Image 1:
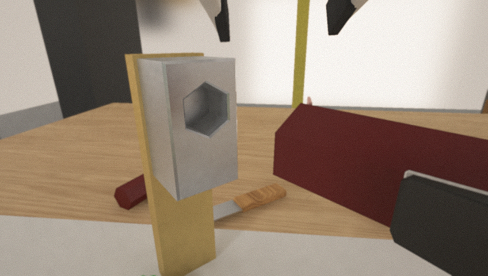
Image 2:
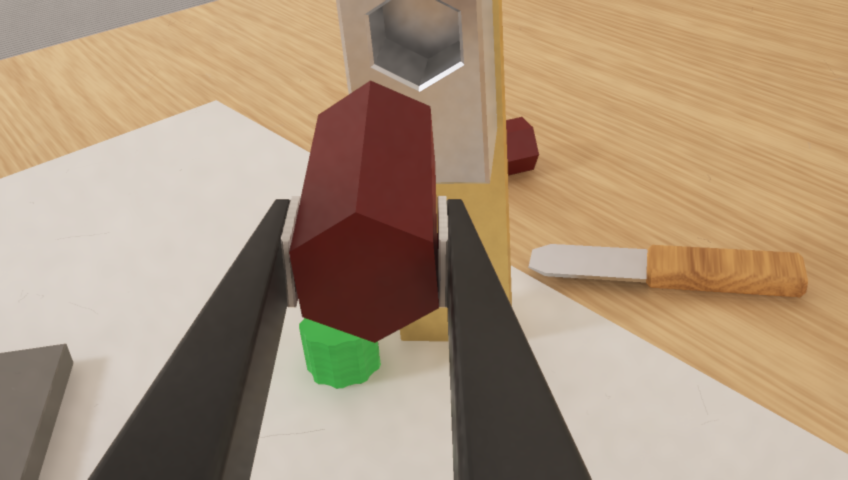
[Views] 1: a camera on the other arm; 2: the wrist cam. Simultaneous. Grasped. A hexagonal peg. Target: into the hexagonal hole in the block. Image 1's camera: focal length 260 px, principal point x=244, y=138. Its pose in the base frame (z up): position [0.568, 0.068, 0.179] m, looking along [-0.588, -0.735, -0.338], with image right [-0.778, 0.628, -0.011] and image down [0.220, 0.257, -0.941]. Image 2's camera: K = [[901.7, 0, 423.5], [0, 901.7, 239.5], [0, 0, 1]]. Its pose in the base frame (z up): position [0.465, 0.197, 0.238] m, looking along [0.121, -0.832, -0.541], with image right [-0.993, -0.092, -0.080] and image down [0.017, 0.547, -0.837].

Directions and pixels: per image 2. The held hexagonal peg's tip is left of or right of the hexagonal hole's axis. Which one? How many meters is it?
0.000 m
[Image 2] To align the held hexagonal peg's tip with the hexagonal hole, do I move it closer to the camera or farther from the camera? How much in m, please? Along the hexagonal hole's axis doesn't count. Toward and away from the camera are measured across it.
0.000 m
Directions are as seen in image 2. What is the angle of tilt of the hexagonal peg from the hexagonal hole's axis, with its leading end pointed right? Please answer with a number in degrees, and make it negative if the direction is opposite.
-7
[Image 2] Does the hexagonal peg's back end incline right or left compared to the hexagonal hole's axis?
right
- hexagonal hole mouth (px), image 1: x=208, y=110
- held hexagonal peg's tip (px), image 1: x=297, y=143
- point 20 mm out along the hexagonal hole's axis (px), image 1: x=228, y=118
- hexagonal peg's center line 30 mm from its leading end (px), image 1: x=388, y=173
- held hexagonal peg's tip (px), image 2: x=377, y=139
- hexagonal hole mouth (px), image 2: x=414, y=39
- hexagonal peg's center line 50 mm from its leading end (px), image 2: x=366, y=266
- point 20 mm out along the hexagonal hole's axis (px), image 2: x=404, y=66
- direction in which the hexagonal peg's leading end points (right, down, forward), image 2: [0.00, -0.56, 0.83]
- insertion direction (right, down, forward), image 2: [0.13, -0.55, 0.83]
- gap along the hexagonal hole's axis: 0.063 m
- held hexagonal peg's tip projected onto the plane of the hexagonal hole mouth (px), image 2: x=414, y=39
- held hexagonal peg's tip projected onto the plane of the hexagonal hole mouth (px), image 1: x=208, y=110
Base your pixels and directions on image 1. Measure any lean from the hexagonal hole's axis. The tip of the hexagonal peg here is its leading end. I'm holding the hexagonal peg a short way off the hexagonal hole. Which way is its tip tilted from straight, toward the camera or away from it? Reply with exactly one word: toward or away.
toward
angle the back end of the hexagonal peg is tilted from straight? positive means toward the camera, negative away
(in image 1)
-7°
